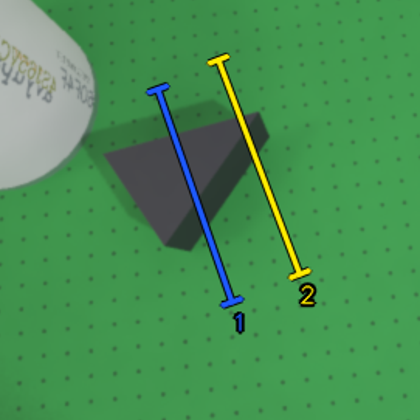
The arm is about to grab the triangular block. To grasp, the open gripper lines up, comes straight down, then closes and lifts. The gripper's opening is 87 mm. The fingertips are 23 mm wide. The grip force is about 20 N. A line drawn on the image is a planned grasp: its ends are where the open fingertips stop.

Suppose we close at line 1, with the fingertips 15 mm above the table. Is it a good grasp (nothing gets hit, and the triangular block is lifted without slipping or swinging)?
Yes
